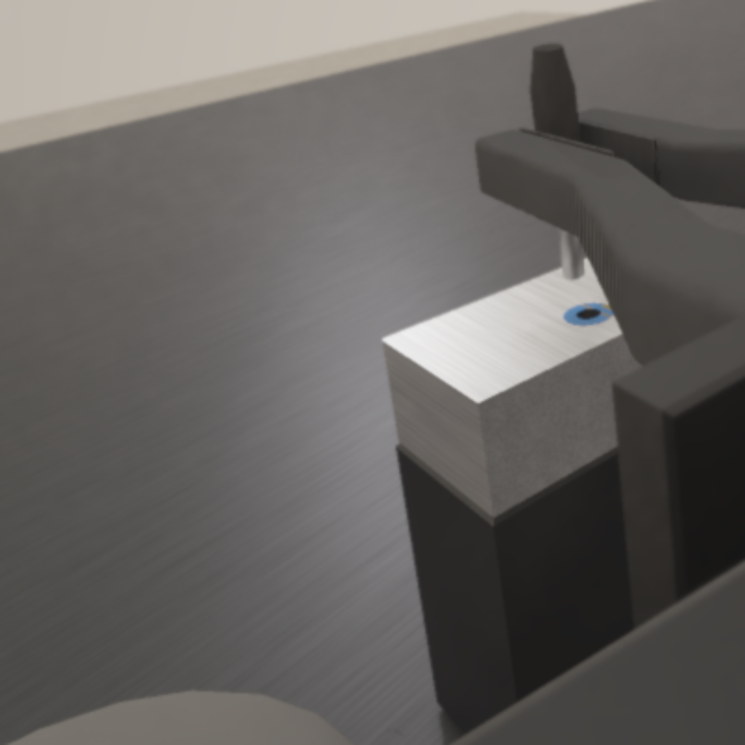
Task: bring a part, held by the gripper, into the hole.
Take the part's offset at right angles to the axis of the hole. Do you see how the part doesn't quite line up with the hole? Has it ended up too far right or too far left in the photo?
It's ended up too far left.
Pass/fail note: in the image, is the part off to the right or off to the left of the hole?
Off to the left
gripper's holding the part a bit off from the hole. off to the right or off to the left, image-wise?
to the left
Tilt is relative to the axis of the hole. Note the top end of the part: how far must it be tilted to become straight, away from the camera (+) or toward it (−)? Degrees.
4.0°
